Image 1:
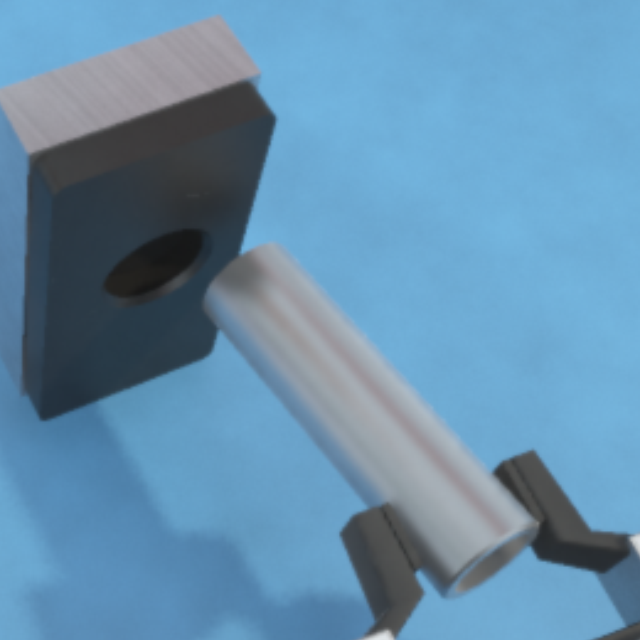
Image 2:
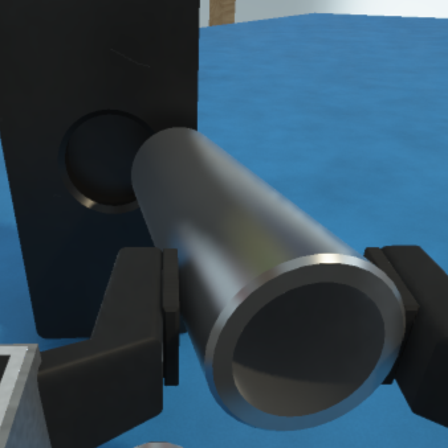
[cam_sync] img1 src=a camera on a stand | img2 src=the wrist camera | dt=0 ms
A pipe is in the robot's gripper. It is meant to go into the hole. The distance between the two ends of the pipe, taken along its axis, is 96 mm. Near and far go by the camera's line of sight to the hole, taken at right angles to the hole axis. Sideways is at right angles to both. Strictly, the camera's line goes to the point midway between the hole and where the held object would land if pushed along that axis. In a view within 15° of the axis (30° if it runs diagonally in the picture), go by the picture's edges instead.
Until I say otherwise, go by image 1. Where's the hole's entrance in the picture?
[157, 269]
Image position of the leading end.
[245, 280]
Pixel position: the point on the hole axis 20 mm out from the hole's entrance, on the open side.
[191, 327]
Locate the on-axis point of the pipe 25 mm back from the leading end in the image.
[302, 346]
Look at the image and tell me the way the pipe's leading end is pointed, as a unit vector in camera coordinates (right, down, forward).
[-0.48, -0.67, 0.56]
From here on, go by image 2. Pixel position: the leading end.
[177, 175]
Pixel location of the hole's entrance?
[112, 164]
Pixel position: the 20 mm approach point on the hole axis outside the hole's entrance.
[109, 187]
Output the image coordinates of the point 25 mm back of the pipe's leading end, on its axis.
[195, 199]
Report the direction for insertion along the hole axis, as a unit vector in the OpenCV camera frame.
[-0.06, -0.53, 0.85]
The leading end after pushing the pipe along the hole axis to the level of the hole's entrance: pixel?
[174, 161]
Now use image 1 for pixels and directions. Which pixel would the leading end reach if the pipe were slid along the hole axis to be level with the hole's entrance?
[222, 243]
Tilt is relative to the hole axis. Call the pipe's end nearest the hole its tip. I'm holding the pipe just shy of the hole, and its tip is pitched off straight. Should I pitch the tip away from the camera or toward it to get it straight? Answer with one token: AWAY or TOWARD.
TOWARD
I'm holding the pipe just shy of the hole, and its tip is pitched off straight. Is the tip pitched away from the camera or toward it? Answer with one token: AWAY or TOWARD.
AWAY
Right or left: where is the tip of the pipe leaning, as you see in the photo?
left
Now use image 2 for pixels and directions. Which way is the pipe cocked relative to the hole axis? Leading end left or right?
left
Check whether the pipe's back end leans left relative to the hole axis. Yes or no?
no
